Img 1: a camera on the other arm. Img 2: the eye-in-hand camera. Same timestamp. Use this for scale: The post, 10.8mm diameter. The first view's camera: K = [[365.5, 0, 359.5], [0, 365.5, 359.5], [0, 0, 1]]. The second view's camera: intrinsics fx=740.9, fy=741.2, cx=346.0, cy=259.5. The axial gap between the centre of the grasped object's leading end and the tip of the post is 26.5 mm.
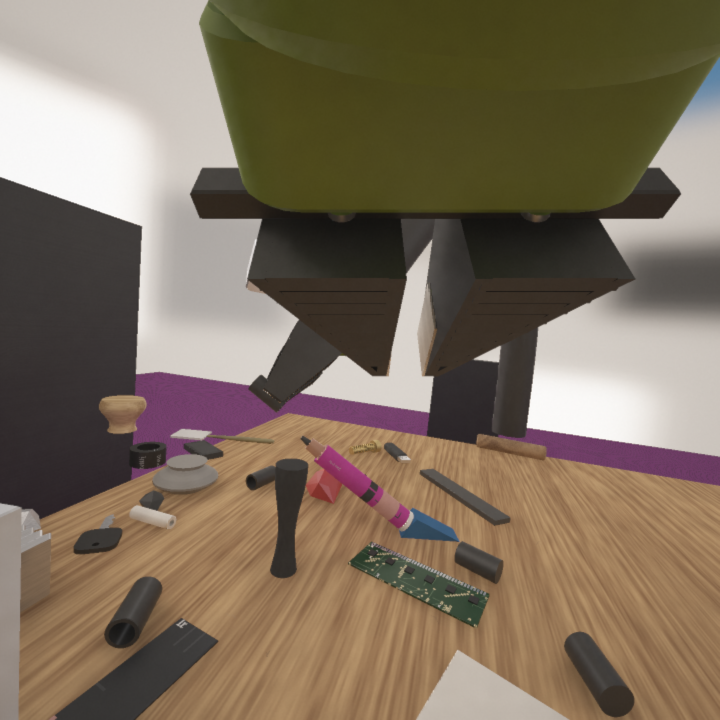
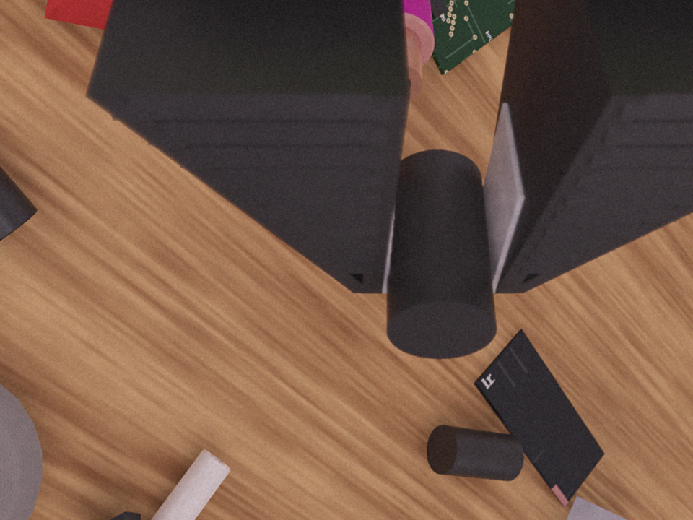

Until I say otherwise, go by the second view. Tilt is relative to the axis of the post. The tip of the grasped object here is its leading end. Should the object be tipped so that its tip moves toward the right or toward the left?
Its tip should move toward the left.
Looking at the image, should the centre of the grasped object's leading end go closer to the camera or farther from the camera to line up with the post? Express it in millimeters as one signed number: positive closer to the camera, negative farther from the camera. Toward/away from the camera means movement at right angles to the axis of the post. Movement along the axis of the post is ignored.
-8.6
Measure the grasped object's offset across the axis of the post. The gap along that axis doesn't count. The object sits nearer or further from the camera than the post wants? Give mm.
Nearer, 8.6 mm.
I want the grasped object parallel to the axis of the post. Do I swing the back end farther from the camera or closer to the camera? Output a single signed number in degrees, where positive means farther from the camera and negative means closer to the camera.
2
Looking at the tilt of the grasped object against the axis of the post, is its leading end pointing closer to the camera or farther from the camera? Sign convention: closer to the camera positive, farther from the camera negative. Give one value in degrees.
-2
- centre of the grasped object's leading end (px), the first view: [283, 405]
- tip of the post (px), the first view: [301, 437]
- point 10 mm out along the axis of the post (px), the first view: [291, 429]
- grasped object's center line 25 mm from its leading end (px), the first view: [258, 384]
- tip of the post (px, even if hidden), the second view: [399, 110]
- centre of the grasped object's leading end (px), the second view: [434, 182]
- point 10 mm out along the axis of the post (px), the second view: [401, 148]
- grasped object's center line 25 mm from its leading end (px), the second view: [440, 311]
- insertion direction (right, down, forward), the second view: [0.00, -0.81, 0.58]
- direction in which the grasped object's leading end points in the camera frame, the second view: [0.04, -0.80, 0.60]
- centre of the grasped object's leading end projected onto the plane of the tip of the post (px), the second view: [424, 73]
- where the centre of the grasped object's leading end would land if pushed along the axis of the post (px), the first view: [309, 426]
